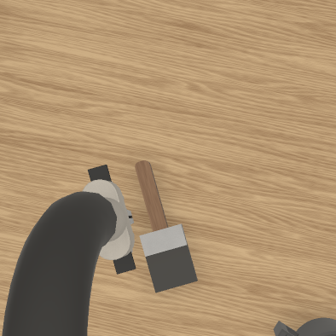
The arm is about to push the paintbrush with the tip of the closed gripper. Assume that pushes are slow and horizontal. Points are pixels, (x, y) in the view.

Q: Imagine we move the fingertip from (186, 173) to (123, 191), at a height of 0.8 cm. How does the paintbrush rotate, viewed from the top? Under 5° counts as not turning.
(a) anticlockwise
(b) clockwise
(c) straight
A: a
